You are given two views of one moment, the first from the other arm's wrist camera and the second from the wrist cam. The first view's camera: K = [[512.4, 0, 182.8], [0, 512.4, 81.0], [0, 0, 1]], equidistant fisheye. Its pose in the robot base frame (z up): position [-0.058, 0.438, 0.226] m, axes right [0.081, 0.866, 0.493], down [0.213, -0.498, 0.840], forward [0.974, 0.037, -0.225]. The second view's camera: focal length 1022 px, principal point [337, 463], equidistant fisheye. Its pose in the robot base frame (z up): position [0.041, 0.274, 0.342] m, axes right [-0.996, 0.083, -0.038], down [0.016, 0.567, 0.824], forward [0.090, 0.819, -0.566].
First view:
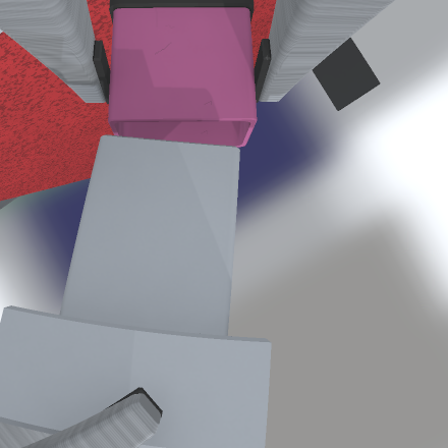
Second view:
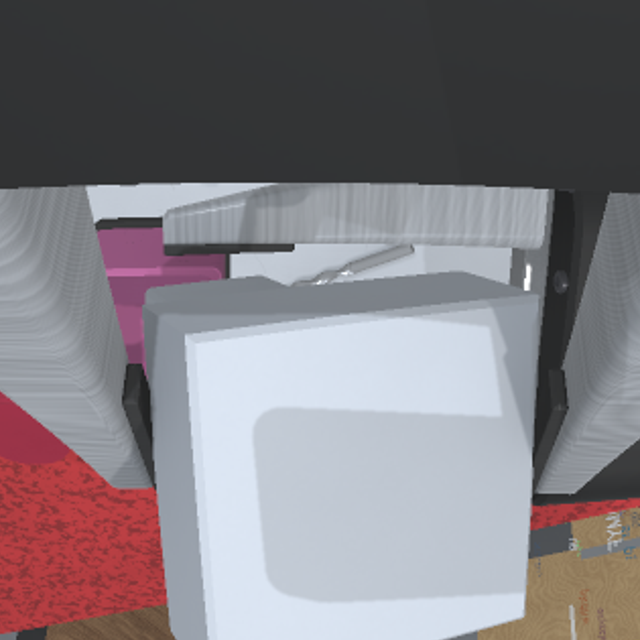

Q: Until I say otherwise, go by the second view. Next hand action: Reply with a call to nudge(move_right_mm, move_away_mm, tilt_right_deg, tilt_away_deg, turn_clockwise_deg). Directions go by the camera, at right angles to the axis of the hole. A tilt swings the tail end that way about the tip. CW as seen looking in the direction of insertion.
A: nudge(-12.6, 5.4, -18, 10, 1)
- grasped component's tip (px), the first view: [170, 164]
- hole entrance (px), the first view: [182, 135]
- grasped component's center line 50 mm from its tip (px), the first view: [145, 340]
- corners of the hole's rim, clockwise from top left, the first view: [113, 122], [252, 120], [241, 146], [123, 146]
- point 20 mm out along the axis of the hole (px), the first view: [183, 199]
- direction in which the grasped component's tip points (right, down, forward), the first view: [0.11, -0.75, 0.65]
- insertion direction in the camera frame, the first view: [-0.01, -0.93, 0.37]
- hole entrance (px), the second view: [149, 365]
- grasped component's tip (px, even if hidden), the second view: [210, 370]
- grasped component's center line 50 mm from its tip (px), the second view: [307, 442]
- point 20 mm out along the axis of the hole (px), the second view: [142, 401]
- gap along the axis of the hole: 12.2 mm
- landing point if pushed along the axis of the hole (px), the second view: [211, 349]
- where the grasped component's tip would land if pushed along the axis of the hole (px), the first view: [170, 122]

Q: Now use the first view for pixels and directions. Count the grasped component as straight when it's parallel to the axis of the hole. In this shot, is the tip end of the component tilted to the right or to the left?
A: It's tilted to the right.

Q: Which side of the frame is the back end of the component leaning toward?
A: Left
